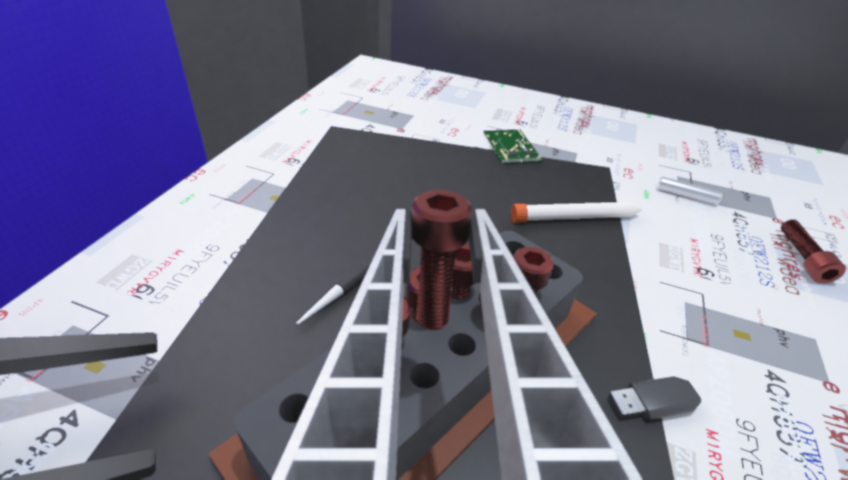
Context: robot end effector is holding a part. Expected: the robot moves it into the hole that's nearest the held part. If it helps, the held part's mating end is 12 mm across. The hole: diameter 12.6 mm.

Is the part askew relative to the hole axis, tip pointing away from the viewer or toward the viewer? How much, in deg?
toward, 6 deg
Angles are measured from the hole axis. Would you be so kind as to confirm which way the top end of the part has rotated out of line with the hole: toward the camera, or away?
Away
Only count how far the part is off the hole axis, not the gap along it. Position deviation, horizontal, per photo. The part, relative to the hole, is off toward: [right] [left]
Right
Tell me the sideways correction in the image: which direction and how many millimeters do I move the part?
Left, 0.7 mm
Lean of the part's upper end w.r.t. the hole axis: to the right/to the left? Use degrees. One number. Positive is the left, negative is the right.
1
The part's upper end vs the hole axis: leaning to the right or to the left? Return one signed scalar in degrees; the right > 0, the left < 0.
-1
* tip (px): (432, 319)
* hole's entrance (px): (424, 375)
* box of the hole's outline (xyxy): [409, 362, 439, 388]
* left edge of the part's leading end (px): (417, 318)
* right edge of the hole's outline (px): (439, 377)
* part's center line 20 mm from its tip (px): (436, 277)
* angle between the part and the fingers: 93 deg
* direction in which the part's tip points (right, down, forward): [-0.05, 0.82, 0.57]
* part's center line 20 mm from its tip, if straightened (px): (437, 281)
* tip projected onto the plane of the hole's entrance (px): (426, 376)
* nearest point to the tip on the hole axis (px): (430, 318)
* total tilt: 6 deg
